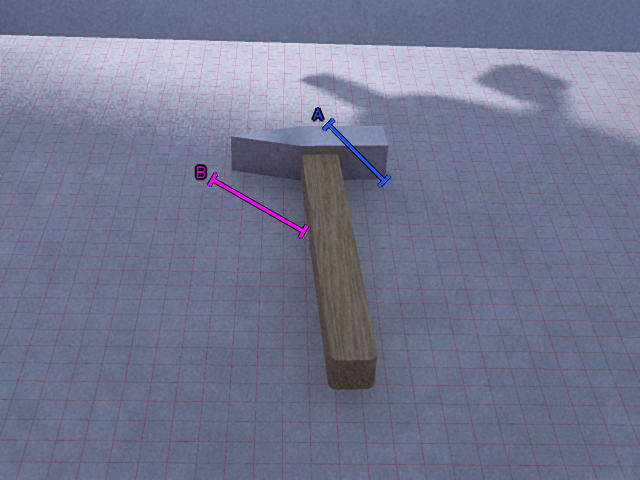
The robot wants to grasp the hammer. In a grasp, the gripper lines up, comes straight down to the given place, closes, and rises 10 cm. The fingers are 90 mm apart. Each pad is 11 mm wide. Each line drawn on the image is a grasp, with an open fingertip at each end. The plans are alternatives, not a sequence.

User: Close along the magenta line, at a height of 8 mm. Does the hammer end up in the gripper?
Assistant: No

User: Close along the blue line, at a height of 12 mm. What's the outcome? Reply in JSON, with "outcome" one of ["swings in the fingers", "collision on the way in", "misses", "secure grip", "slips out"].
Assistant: {"outcome": "swings in the fingers"}
